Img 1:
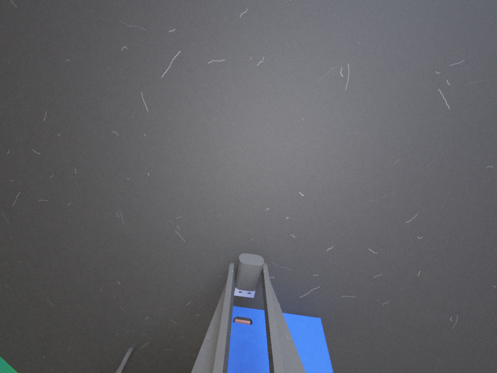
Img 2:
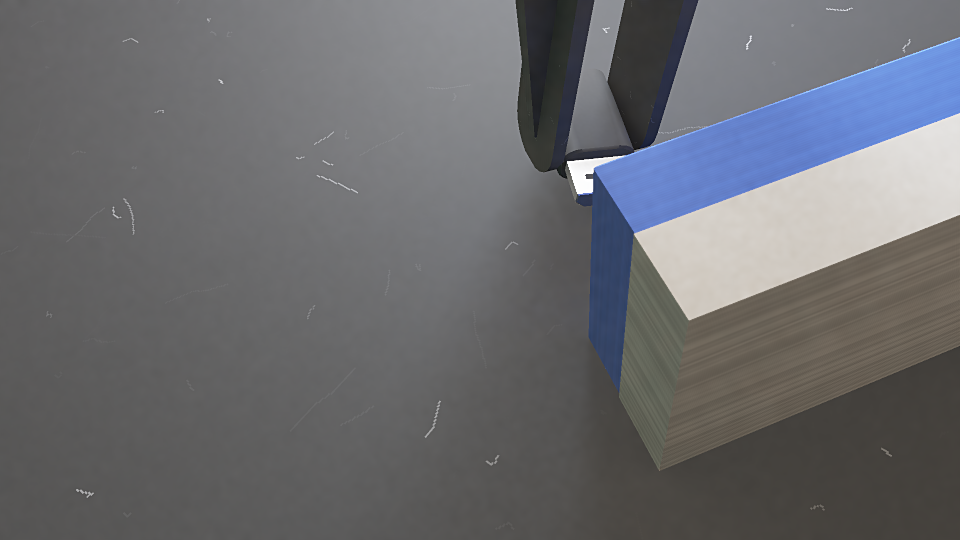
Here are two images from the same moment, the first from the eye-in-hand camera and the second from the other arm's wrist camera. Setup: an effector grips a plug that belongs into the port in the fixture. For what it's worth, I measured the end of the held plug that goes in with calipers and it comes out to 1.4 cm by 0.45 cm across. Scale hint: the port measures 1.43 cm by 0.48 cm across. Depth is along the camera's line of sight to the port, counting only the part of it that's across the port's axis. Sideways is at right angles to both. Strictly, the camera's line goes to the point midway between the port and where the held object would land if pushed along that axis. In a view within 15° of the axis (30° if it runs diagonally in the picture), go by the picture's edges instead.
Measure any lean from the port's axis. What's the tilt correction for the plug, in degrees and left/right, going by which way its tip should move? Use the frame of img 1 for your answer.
9° right
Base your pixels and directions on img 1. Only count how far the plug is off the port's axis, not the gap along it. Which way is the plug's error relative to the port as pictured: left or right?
Right
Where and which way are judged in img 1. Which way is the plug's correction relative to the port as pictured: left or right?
Left
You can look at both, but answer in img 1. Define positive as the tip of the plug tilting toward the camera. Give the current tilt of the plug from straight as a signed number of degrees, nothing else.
-5
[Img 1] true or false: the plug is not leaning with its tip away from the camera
false
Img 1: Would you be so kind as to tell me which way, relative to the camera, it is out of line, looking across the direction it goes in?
Away from the camera
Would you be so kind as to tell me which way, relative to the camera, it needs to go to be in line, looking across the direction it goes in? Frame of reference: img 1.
Toward the camera
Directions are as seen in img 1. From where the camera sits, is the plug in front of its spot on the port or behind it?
behind
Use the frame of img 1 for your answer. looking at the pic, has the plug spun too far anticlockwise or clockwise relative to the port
anticlockwise
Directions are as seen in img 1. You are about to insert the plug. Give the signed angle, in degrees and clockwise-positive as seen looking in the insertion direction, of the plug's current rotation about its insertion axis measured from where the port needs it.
-9°
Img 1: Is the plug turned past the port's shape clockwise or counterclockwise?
counterclockwise
